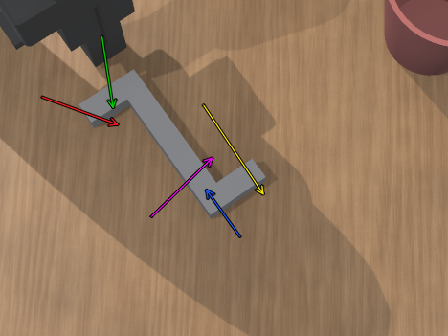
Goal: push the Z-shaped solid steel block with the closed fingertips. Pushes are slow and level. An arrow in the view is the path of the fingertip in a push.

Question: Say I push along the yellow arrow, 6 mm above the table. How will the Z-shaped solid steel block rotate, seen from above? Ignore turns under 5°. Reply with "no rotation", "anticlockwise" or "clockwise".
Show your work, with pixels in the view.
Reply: The push goes from (203, 105) to (263, 193).
In the view, it goes mostly down.
The center of mass is at (171, 143).
The push's line passes right of the center of mass.
Pushing down, right of the center of mass, turns it clockwise.
Answer: clockwise
